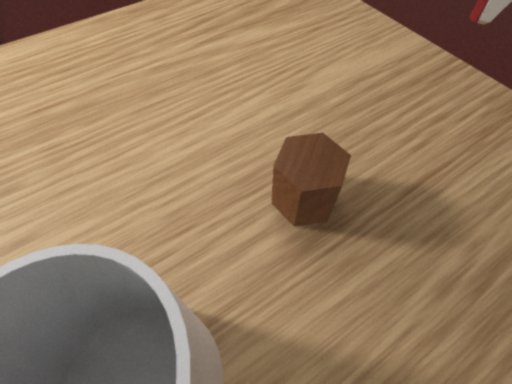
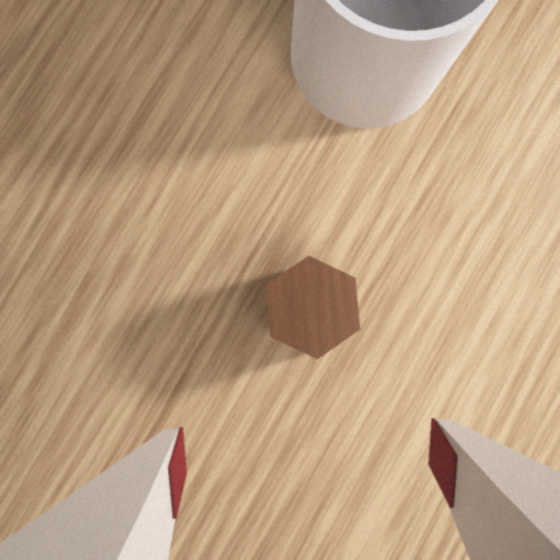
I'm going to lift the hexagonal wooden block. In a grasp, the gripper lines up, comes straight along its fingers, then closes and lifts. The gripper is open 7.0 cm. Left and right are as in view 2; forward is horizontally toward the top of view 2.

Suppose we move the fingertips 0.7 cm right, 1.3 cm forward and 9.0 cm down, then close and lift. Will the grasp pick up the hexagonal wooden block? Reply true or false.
false
